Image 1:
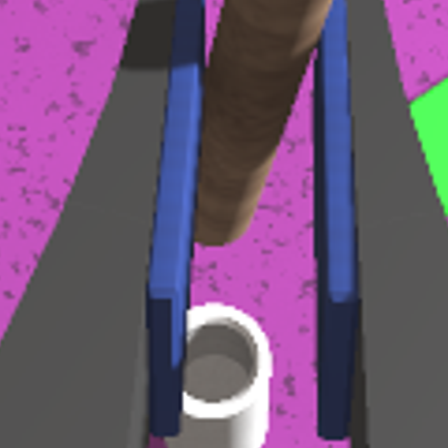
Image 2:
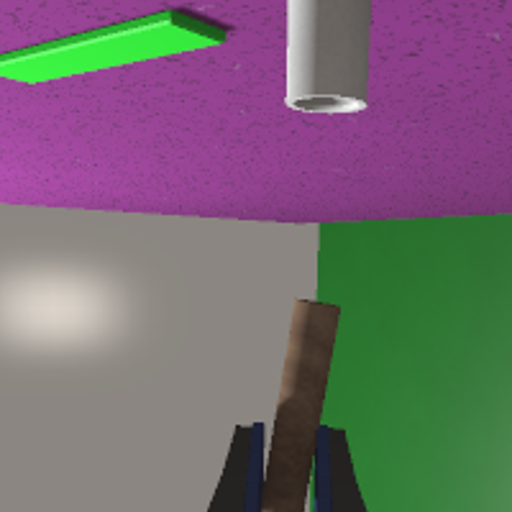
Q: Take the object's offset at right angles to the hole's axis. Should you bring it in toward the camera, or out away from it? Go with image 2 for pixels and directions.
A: In toward the camera
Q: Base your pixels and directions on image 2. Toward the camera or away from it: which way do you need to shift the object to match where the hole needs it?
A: Toward
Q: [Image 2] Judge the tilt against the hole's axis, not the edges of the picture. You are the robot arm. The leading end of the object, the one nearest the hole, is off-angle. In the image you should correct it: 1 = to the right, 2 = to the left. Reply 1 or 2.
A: 2
